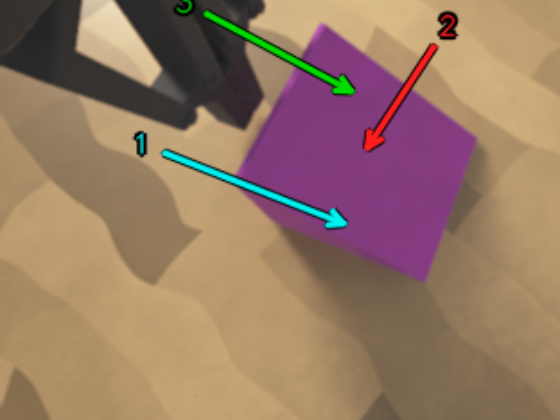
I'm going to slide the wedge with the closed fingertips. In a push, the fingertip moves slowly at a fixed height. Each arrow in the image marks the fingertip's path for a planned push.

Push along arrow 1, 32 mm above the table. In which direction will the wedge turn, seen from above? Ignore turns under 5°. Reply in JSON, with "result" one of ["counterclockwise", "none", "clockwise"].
{"result": "counterclockwise"}
